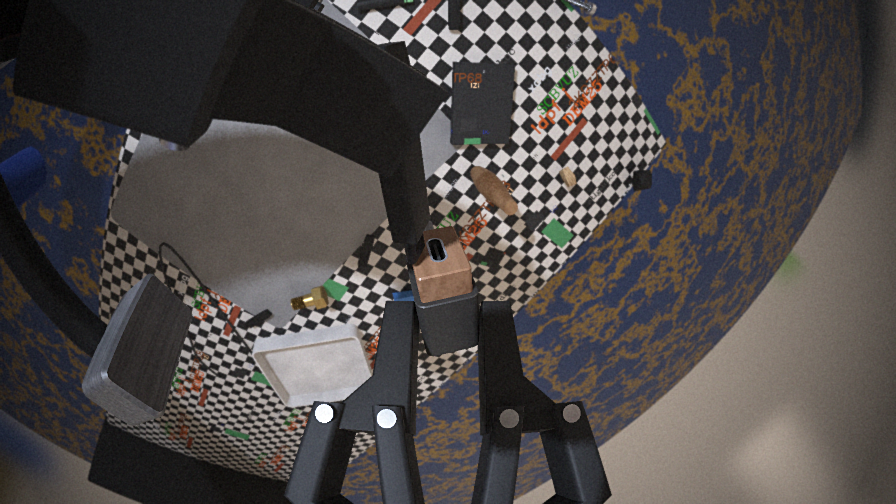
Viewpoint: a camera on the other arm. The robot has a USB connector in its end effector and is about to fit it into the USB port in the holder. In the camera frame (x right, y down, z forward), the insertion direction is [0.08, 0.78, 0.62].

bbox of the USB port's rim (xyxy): [428, 239, 445, 260]
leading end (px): (416, 254)
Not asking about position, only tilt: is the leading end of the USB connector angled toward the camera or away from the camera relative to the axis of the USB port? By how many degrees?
0°
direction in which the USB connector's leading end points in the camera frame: [0.08, 0.78, 0.62]
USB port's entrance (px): (436, 249)
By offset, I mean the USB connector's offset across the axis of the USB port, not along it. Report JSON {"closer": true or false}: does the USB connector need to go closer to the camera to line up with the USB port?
{"closer": false}
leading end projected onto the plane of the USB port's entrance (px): (417, 258)
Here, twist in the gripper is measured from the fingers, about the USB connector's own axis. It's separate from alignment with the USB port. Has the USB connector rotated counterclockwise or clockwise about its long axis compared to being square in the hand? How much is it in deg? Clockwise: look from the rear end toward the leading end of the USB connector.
28° clockwise
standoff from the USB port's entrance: 1.4 mm
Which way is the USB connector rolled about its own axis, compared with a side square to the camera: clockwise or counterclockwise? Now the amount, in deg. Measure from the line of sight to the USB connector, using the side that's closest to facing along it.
25° clockwise
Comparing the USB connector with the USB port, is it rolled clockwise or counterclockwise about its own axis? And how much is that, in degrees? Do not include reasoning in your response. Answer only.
28° clockwise
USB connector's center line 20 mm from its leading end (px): (403, 180)
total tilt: 0°
